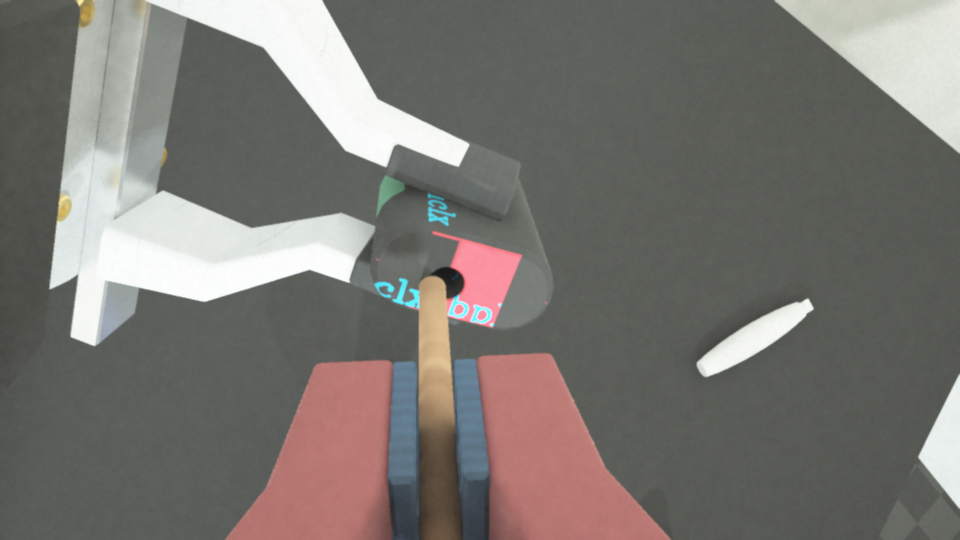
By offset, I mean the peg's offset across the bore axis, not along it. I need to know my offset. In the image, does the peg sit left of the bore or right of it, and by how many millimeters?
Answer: Left of it, 2.3 mm
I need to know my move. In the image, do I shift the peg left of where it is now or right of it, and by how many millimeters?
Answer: Right of it, 2.3 mm
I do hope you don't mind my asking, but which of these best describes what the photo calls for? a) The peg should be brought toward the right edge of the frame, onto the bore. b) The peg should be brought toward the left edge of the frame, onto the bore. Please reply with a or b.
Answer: a
